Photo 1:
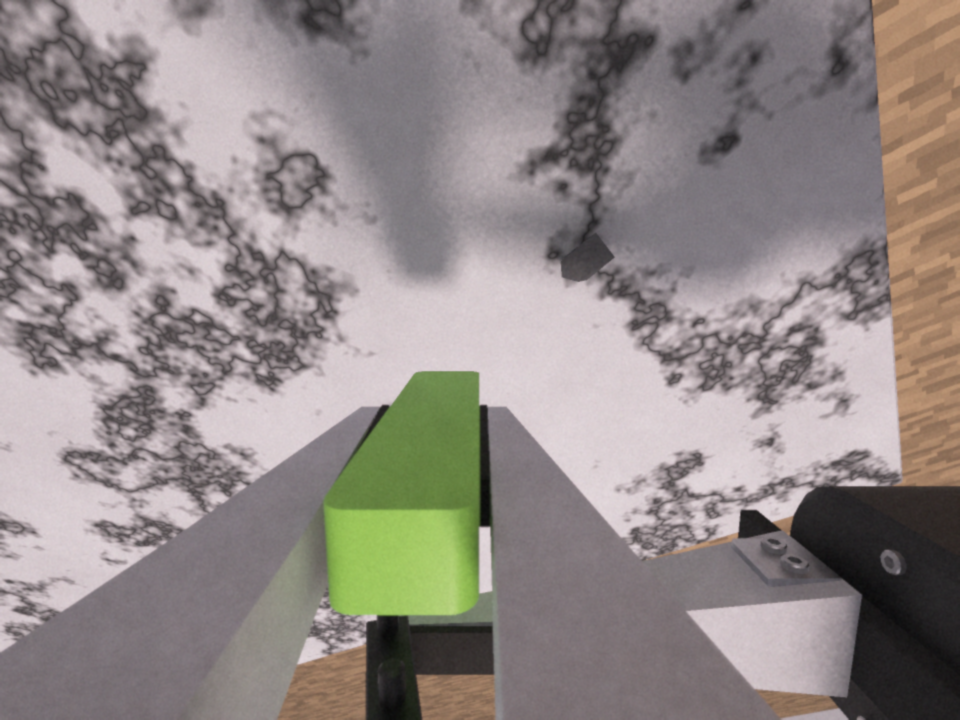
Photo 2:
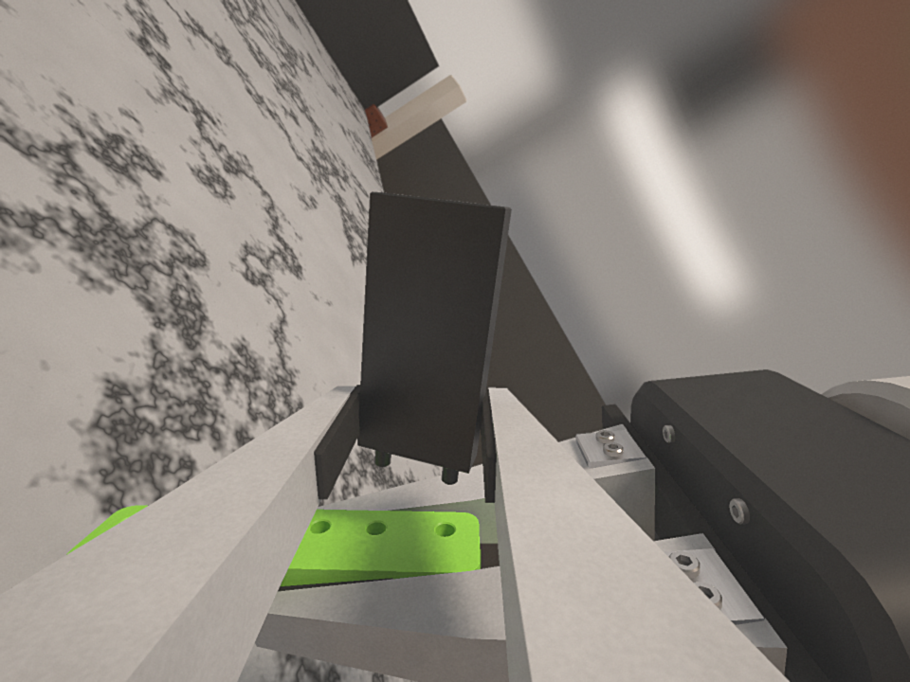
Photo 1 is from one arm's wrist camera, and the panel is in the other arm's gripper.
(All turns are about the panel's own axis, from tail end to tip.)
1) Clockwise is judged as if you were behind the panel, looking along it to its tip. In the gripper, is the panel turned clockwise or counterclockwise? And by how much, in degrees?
13.4° clockwise
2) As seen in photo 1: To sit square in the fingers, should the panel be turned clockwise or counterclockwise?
clockwise
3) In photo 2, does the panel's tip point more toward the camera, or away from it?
away
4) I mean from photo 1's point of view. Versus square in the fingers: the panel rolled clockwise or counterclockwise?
counterclockwise
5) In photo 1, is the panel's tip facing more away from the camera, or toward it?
toward
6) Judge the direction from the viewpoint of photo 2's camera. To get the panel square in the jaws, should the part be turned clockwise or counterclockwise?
counterclockwise
